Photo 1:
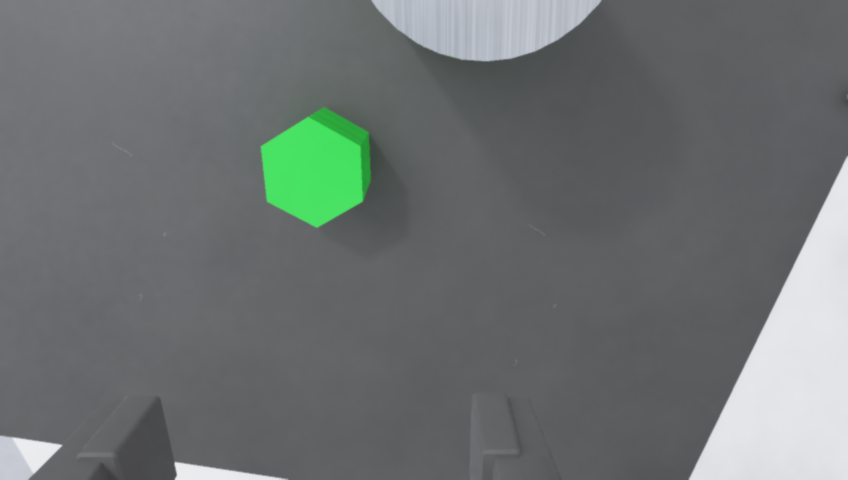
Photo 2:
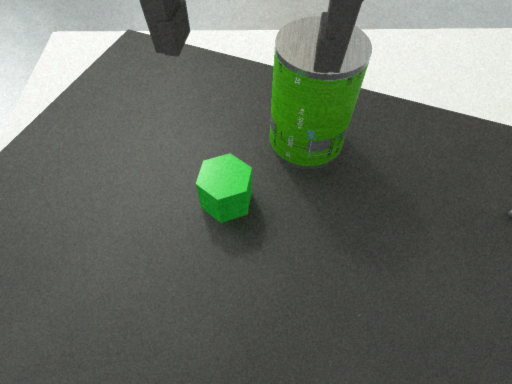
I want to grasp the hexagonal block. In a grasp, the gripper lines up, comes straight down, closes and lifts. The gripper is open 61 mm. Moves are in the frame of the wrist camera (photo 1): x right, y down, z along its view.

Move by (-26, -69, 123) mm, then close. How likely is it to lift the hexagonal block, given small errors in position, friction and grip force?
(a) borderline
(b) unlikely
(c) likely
c
